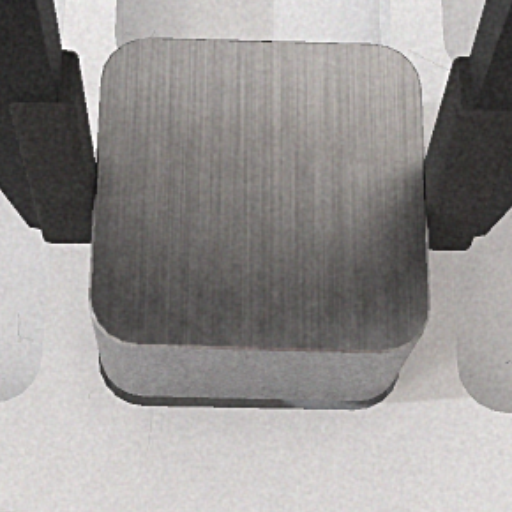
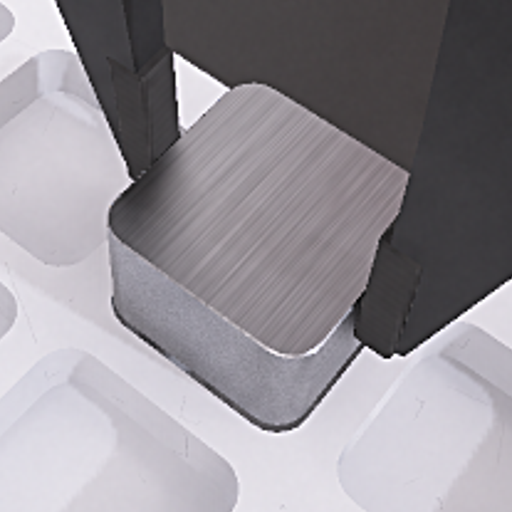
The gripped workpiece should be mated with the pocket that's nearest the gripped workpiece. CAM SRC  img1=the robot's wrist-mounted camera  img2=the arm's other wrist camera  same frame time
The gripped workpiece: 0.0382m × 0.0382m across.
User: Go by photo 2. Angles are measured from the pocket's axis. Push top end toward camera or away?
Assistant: away
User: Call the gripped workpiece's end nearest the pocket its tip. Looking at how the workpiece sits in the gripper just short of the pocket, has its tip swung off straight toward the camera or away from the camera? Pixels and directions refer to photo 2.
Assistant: Its tip has swung 2° away from the camera.
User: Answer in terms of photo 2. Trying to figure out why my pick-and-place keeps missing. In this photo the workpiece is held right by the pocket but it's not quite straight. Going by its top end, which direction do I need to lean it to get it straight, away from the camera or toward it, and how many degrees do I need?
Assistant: Away from the camera, 2°
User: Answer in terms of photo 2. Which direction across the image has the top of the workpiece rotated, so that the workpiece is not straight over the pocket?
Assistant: Left
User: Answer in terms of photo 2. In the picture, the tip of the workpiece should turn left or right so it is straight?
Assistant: left
